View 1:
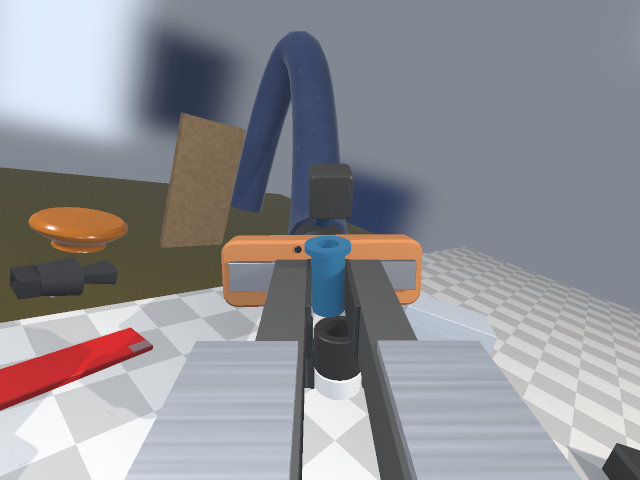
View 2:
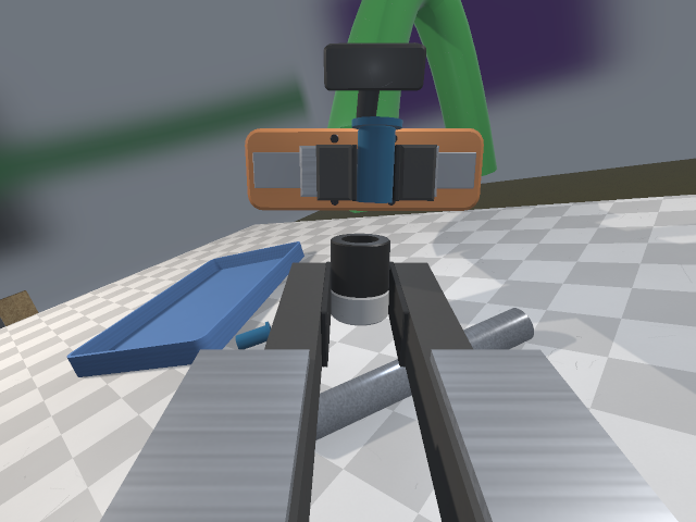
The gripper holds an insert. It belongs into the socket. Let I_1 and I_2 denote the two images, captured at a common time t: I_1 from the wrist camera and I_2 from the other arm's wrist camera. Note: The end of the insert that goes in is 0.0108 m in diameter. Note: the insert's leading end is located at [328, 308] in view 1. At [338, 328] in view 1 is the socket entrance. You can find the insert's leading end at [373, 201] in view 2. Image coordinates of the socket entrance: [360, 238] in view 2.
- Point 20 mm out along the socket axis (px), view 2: [361, 169]
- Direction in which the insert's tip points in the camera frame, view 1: [0.02, 0.94, 0.34]
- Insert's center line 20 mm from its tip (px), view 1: [327, 253]
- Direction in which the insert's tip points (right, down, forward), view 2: [-0.02, 0.98, 0.20]
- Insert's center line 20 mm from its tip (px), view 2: [376, 132]
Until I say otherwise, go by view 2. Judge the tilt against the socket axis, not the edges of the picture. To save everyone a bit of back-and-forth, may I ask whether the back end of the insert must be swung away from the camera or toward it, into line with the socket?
Toward
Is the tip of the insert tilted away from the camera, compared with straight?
No
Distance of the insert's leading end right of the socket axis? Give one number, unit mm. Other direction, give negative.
3.9
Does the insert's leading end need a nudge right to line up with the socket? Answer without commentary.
No
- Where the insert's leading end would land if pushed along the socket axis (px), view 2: [373, 236]
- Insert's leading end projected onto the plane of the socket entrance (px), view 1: [328, 335]
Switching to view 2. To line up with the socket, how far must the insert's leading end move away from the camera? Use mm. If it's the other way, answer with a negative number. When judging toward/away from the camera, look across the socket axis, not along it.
-4.6
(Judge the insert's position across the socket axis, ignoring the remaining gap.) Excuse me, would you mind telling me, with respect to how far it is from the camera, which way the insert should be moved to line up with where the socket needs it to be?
Nearer the camera
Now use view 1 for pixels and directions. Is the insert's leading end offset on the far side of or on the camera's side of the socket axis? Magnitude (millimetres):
Camera's side, 4.7 mm
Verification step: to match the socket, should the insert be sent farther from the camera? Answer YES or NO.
YES
